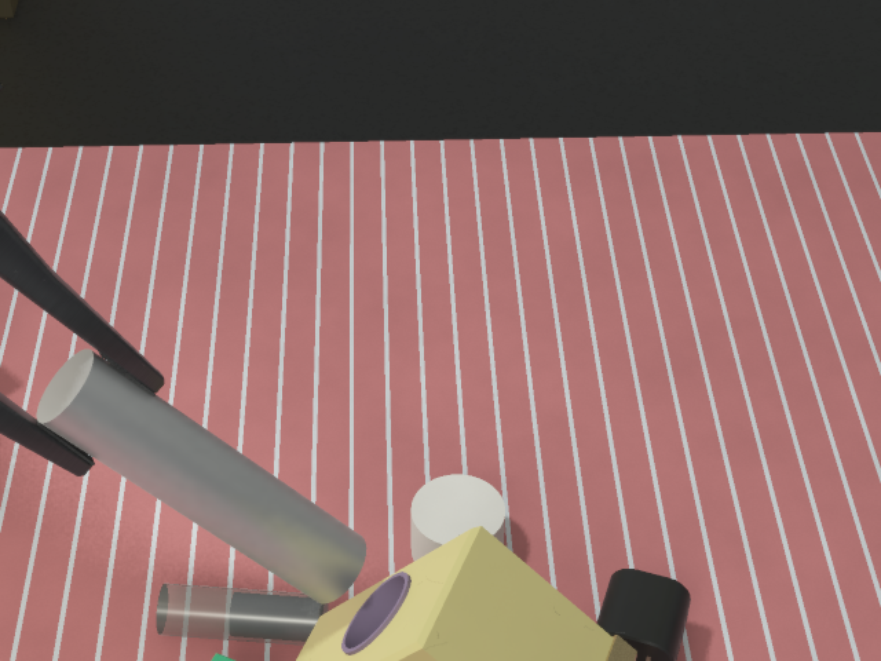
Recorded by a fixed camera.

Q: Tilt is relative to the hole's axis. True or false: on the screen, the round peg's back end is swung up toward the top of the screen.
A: False
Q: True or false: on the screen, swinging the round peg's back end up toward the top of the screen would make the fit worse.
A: False
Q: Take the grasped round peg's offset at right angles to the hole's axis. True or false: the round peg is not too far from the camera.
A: False
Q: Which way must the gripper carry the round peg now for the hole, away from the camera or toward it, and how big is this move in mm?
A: Toward the camera, 20.5 mm.
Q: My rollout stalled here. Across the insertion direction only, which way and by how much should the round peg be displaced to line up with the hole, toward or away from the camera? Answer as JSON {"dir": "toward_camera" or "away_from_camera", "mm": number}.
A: {"dir": "toward_camera", "mm": 20.5}
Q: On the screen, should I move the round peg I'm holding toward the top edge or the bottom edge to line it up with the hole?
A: bottom
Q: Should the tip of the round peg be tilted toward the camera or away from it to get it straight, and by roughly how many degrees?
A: Toward the camera, 17°
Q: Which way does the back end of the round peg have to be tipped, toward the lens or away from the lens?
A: Away from the lens
